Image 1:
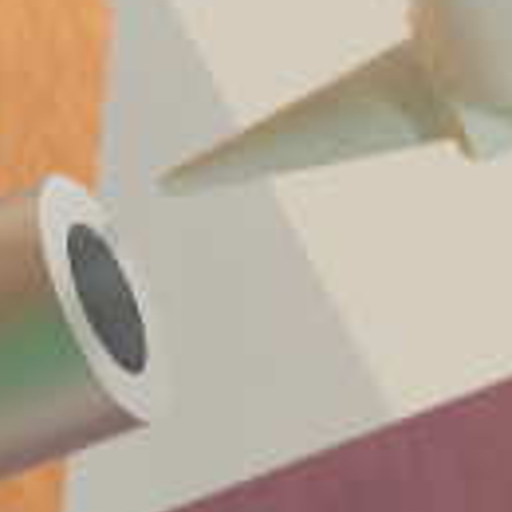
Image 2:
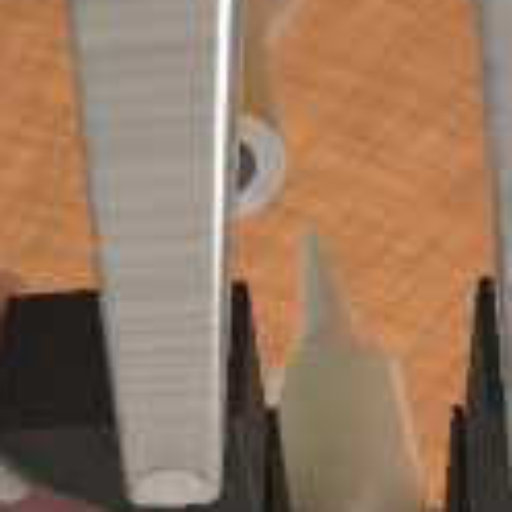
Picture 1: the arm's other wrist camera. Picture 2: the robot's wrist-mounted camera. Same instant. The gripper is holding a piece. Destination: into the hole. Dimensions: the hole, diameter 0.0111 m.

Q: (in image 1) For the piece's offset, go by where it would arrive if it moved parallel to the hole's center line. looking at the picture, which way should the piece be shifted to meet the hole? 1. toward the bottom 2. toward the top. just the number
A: 1
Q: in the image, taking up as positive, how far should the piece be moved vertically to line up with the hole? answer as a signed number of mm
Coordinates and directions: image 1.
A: -6 mm
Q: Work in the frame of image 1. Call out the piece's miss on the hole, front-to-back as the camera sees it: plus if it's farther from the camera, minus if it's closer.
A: +13 mm
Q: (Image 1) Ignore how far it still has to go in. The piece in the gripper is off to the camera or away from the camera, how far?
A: Away from the camera, 13 mm.
